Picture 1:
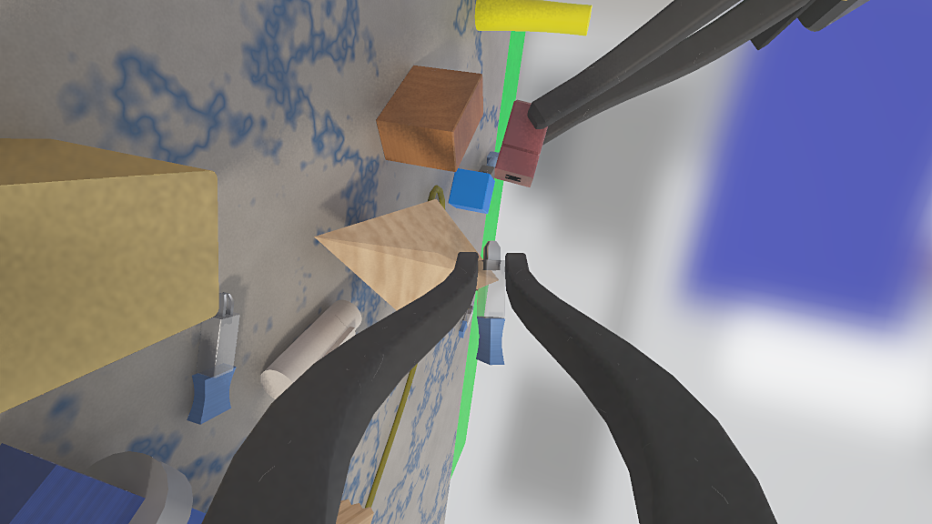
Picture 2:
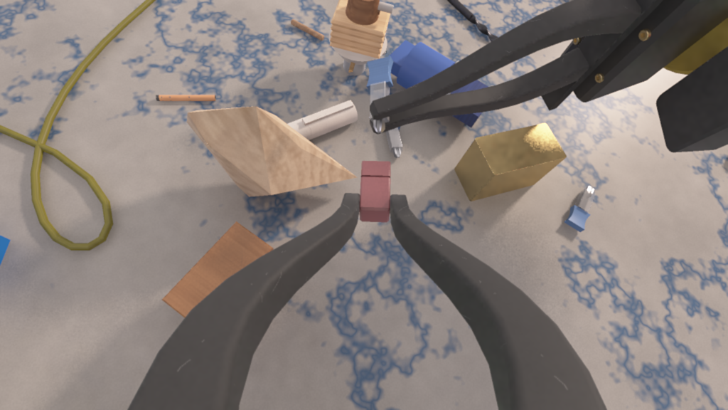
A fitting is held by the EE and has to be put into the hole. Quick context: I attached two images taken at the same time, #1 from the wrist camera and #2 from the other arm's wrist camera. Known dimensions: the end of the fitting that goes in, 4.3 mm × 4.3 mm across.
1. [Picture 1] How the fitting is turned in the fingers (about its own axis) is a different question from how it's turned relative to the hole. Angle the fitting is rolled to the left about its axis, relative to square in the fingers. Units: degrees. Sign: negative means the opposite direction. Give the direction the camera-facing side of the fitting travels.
-22

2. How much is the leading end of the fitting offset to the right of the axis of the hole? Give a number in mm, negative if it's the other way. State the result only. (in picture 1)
-1.0

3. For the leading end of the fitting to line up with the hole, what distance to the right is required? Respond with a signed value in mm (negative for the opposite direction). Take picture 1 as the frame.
1.0

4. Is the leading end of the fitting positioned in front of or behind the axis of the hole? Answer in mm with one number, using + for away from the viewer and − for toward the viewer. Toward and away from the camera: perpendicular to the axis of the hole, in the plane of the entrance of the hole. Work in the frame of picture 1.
-1.0

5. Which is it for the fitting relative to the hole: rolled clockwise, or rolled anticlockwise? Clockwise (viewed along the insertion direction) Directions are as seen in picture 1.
Clockwise

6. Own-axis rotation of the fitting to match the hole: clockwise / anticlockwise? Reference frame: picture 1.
Anticlockwise

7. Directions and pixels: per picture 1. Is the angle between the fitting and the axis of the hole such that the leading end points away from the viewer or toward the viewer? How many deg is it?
Toward, 1°
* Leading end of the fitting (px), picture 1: [492, 241]
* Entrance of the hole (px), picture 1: [513, 178]
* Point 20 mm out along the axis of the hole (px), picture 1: [496, 235]
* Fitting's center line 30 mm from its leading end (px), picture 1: [490, 333]
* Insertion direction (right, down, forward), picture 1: [0.27, -0.96, 0.06]
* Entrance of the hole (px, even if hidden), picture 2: [375, 169]
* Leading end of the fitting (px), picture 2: [379, 132]
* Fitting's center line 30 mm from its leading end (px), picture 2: [379, 77]
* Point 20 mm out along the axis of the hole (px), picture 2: [377, 134]
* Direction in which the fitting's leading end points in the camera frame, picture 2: [-0.02, 0.97, -0.24]
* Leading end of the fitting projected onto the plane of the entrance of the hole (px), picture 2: [378, 170]
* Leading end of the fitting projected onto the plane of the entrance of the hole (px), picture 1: [510, 176]
